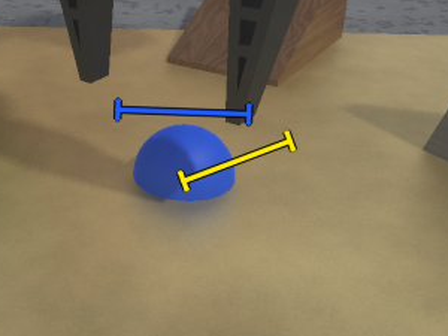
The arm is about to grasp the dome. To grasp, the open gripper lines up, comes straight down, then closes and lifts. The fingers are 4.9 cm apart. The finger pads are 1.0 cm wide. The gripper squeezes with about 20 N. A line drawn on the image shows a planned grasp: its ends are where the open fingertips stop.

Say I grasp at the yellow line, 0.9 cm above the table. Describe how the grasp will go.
A finger catches its edge, and pushes it aside.
